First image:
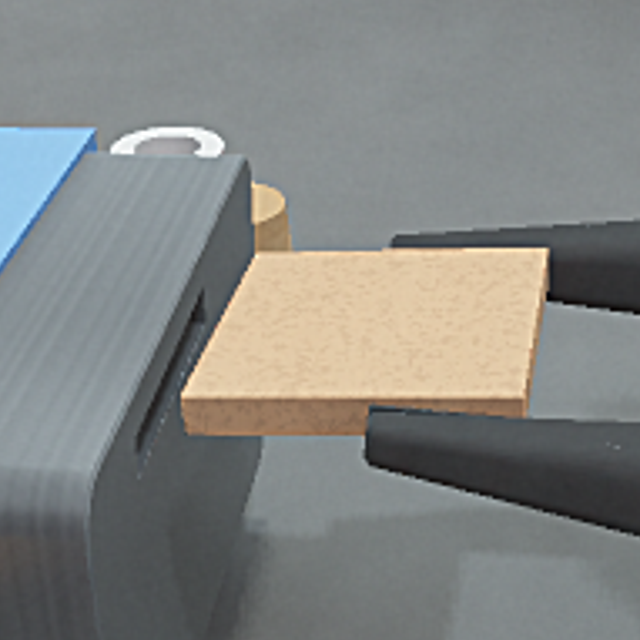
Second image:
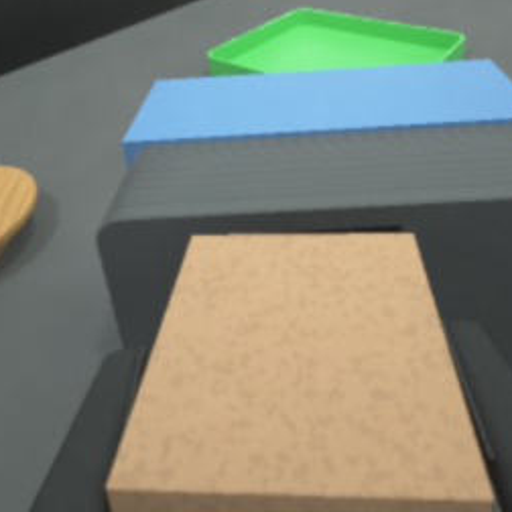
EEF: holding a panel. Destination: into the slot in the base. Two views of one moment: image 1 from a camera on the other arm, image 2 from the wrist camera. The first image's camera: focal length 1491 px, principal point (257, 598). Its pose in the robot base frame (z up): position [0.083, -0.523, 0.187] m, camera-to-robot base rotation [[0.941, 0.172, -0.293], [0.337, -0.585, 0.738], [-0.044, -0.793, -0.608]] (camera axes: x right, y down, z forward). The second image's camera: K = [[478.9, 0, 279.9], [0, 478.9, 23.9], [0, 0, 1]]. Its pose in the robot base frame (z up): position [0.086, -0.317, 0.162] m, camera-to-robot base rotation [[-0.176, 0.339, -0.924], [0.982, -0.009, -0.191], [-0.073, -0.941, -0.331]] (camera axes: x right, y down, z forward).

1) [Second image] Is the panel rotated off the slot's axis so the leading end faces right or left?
Right
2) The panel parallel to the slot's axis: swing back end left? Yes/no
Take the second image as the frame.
No
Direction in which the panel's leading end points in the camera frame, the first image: [-0.97, -0.04, 0.25]
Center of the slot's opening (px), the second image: (301, 242)
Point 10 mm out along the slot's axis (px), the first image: (236, 378)
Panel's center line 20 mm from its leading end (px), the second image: (299, 323)
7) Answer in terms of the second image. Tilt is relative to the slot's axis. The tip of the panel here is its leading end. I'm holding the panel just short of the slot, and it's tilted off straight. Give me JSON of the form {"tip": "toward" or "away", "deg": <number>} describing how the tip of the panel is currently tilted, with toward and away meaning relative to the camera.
{"tip": "away", "deg": 4}
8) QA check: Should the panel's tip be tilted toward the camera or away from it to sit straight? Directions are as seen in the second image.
The tip should be tilted 4° toward the camera.
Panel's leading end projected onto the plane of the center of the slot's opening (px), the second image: (300, 218)
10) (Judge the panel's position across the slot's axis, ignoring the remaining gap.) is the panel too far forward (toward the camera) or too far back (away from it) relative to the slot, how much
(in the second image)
too far forward, 7.0 mm
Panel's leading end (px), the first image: (223, 337)
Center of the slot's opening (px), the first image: (173, 375)
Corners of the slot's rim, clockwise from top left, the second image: (199, 237), (402, 226), (401, 247), (203, 258)
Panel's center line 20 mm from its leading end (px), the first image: (351, 336)
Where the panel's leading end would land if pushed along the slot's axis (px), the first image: (170, 334)
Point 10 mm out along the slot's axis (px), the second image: (302, 276)
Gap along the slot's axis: 8.3 mm
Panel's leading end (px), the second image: (301, 245)
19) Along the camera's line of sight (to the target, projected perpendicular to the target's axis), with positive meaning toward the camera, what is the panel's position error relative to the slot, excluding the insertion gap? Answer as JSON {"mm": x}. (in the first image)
{"mm": 3.2}
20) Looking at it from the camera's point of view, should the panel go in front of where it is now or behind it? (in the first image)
behind
